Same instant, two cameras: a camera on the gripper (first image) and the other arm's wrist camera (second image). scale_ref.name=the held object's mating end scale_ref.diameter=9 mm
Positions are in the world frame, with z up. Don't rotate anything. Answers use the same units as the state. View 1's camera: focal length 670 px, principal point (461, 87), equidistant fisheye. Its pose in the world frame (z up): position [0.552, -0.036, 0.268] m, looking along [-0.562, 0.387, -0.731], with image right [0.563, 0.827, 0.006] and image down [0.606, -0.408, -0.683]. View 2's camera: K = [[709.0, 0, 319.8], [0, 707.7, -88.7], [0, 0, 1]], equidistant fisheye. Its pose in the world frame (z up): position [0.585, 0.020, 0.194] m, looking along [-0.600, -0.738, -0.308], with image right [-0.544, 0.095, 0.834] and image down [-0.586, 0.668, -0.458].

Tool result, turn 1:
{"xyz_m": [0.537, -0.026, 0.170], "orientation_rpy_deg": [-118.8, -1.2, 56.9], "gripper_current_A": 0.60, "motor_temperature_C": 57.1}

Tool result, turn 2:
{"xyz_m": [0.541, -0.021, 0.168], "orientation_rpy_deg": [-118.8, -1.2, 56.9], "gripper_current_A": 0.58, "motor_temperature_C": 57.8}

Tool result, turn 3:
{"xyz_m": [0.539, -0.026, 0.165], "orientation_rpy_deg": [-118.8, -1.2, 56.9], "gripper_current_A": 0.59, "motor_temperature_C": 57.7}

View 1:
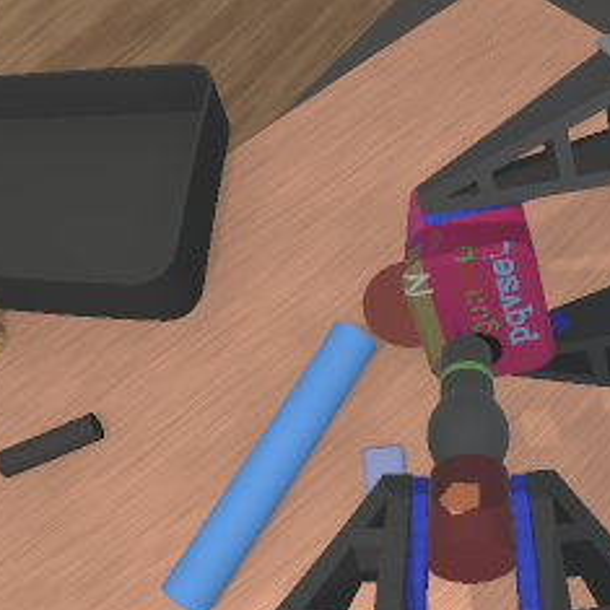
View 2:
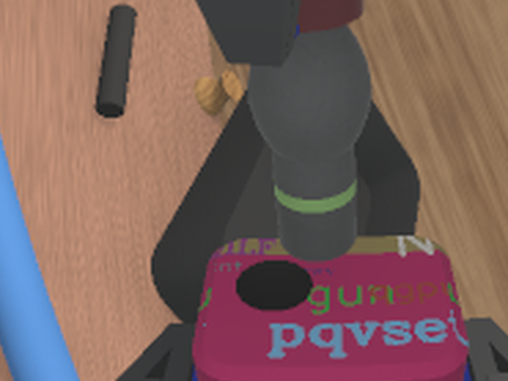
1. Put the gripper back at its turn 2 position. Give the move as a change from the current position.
[0.002, 0.005, 0.003]
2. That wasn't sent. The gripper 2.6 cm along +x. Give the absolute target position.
[0.565, -0.026, 0.165]
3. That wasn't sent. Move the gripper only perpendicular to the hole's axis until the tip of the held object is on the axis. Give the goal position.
[0.543, -0.025, 0.161]
